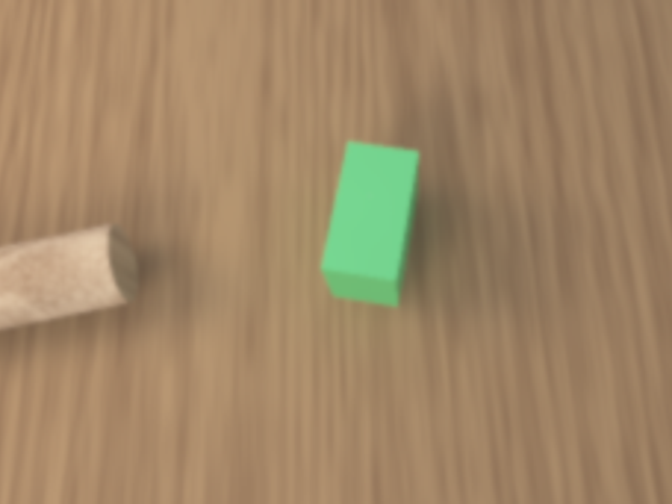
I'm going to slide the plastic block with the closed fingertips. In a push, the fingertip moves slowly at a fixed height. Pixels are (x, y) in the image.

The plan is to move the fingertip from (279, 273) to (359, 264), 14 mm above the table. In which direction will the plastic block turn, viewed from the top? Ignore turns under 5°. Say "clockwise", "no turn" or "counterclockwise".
counterclockwise
